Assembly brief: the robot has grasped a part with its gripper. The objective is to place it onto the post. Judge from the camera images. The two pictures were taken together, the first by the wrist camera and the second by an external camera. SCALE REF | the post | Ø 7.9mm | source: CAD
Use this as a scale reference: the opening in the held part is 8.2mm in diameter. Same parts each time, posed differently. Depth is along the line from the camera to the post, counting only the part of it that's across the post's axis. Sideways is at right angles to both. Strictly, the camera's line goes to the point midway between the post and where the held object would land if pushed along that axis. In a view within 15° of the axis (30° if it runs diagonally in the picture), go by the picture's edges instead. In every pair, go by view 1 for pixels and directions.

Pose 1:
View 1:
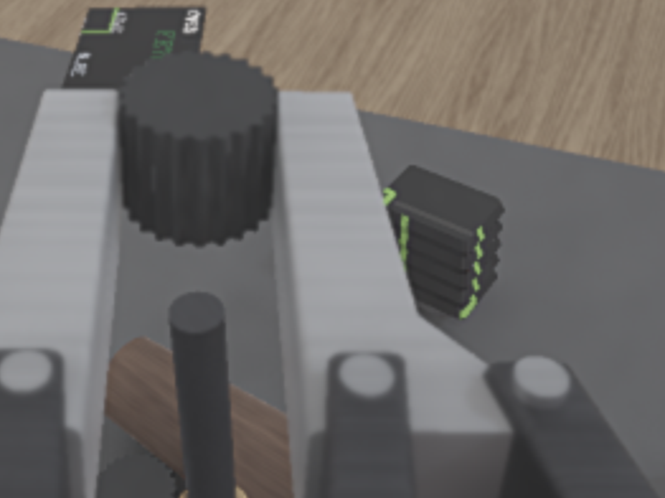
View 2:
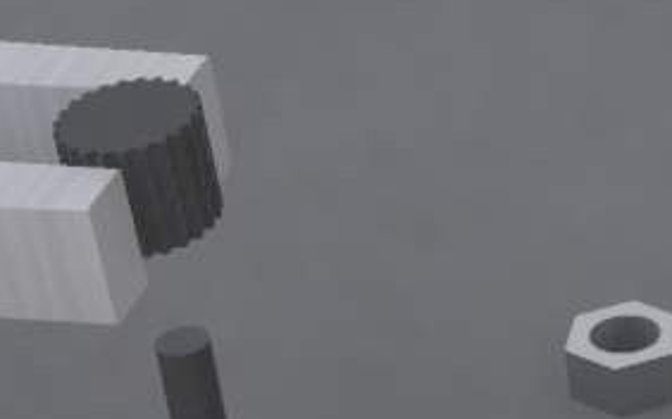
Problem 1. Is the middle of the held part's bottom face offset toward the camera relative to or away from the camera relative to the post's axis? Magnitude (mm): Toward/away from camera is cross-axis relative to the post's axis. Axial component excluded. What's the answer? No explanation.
toward, 0.1 mm
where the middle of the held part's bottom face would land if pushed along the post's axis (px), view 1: [206, 311]

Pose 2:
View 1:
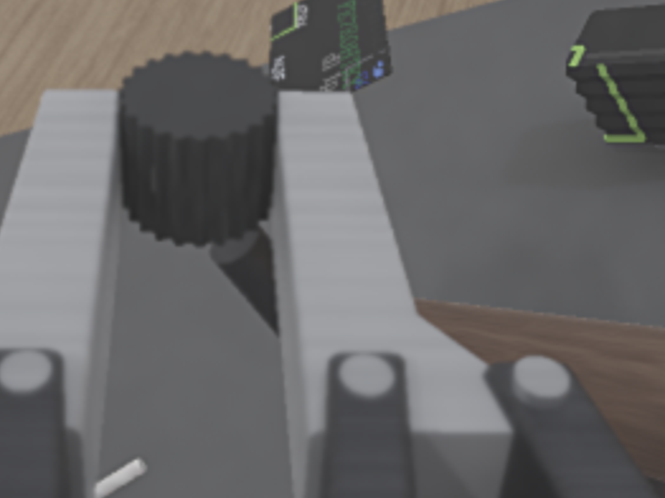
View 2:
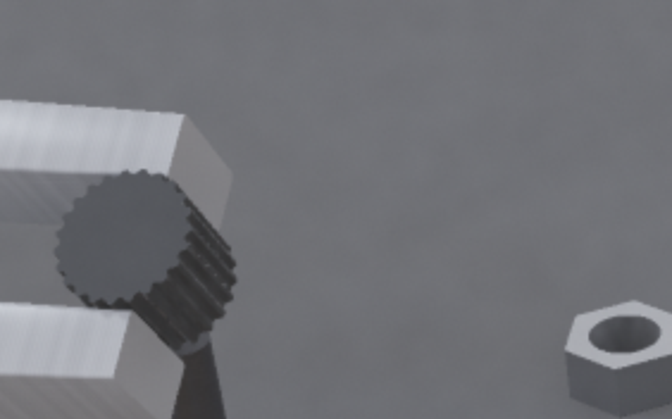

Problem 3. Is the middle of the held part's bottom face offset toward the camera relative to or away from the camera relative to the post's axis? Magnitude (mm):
toward, 0.1 mm
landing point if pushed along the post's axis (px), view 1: [234, 240]

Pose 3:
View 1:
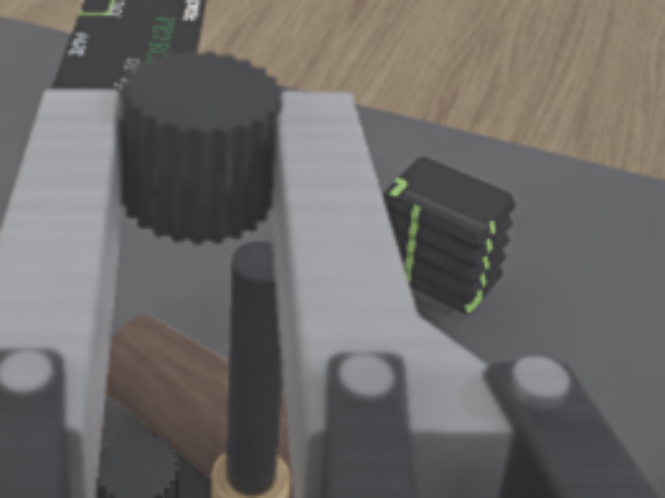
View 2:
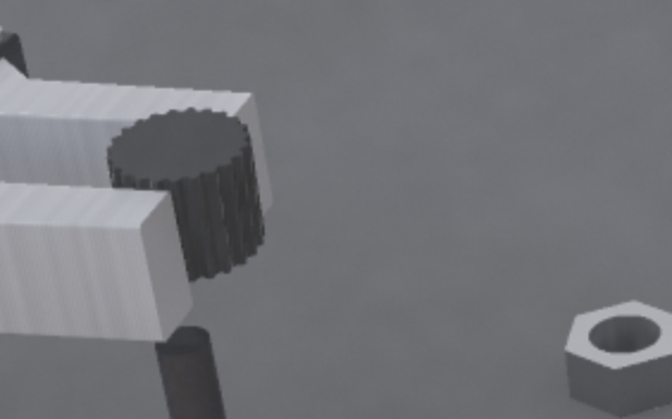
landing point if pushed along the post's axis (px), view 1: [195, 259]
